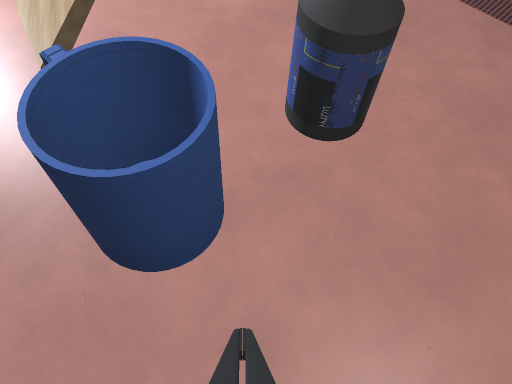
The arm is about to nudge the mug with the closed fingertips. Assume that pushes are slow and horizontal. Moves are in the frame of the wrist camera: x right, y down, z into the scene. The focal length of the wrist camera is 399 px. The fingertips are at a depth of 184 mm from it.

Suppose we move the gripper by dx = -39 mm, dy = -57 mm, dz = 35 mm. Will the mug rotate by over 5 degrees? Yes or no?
No

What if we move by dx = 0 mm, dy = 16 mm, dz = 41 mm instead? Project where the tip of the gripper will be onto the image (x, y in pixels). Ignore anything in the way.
(245, 334)

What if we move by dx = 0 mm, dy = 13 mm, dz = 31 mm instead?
(244, 335)

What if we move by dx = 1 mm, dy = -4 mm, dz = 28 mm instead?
(246, 306)

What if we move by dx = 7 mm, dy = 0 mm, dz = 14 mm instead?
(257, 322)

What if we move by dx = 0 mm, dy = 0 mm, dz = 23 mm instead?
(244, 317)
